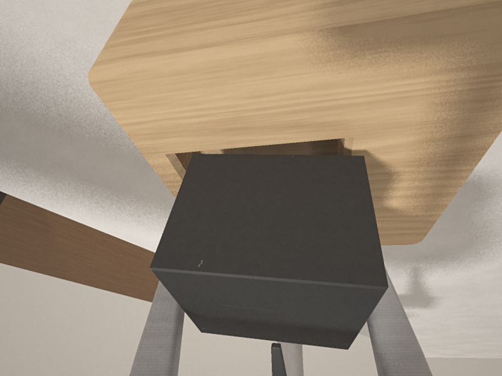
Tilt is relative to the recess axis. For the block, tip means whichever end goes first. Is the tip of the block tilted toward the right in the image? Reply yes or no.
yes

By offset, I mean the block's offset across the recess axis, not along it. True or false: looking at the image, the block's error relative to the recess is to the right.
True

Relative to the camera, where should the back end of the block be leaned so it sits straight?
Away from the camera

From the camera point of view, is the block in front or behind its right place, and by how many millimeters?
In front, 1.8 mm

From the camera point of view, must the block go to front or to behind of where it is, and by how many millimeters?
To behind, 1.8 mm

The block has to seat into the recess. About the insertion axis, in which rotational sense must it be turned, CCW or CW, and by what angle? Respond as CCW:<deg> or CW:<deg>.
CCW:5

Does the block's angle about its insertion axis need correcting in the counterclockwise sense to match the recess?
Yes.
